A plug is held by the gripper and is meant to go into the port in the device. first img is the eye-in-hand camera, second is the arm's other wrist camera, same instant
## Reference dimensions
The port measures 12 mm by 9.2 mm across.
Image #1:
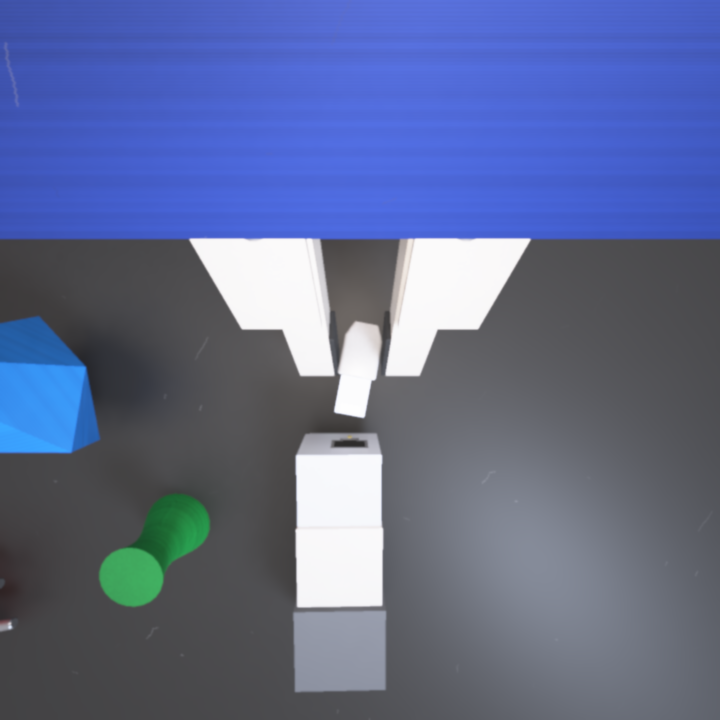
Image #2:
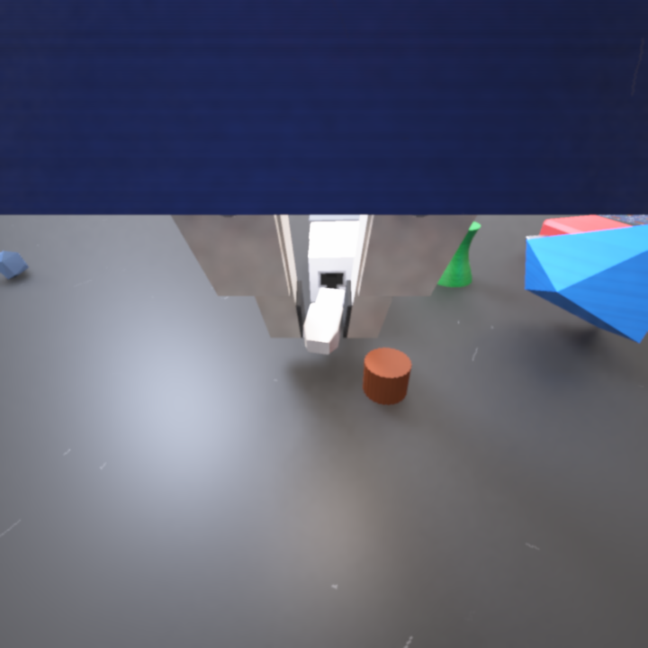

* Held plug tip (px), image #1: (349,413)
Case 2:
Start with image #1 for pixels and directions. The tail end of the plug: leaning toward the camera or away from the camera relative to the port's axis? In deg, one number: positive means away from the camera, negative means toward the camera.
9
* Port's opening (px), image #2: (331,279)
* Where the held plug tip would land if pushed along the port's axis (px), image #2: (332,284)
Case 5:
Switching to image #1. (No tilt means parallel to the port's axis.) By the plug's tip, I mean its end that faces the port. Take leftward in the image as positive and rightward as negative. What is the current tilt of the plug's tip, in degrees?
11°
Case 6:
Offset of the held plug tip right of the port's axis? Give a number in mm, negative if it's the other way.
0.0
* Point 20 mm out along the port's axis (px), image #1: (349,393)
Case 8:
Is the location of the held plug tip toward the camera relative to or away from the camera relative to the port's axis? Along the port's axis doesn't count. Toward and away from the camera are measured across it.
Away
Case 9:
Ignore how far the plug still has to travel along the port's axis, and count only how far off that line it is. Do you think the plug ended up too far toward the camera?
No
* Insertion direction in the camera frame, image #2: [0.00, -0.55, 0.83]
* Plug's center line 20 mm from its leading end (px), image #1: (358,364)
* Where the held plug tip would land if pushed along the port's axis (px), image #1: (349,441)
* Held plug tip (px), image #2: (332,294)
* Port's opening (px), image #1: (349,443)
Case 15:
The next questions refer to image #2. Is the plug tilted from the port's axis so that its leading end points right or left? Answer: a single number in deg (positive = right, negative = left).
11
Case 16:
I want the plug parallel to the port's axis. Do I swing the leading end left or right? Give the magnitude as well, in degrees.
11° left
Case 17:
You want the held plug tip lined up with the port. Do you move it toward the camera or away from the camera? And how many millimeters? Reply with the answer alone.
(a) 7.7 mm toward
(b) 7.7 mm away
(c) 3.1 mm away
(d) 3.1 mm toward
d
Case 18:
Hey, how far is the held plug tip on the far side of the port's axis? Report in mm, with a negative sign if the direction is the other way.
3.1
